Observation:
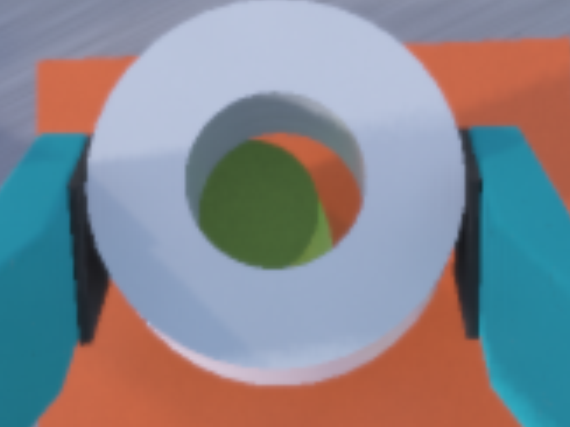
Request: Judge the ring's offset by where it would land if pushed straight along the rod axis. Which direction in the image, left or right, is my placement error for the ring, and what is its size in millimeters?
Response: Right, 3.8 mm
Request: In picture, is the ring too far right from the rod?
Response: Yes
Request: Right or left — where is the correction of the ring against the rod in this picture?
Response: Left
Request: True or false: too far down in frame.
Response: True
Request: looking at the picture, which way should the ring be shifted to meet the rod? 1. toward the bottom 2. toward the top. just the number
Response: 2
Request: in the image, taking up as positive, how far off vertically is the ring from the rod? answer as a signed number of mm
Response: -0.8 mm
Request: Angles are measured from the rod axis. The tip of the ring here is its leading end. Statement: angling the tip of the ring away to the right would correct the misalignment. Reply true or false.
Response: true
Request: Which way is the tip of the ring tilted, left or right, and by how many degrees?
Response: Left, 2 degrees
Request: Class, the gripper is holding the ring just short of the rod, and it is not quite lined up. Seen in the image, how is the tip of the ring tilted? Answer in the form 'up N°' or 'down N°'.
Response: down 3°
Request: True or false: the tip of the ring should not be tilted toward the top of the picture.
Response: False
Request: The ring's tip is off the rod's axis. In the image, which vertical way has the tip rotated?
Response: Down
